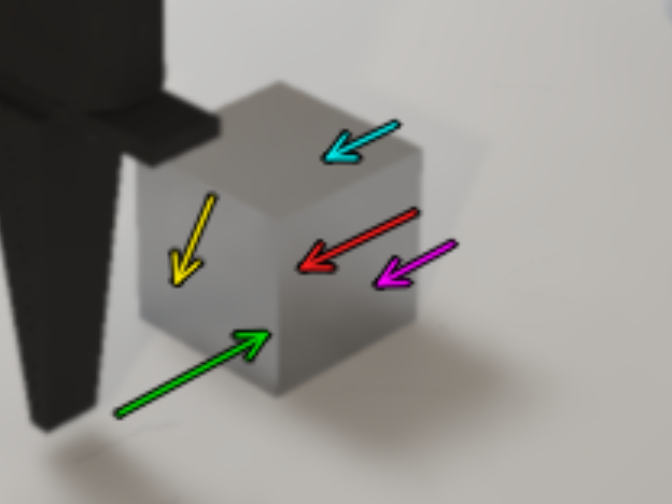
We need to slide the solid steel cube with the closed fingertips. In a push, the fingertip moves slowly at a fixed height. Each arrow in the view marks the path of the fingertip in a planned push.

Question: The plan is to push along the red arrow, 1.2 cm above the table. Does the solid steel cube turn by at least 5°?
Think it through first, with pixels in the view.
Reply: The push goes from (415, 212) to (303, 267).
In the view, it goes mostly left.
The center of mass is at (278, 234). Projected to the push's height, it's at (278, 279).
The push's line passes through the center of mass.
Pushing left, through the center of mass, slides it with almost no turn.
Answer: No
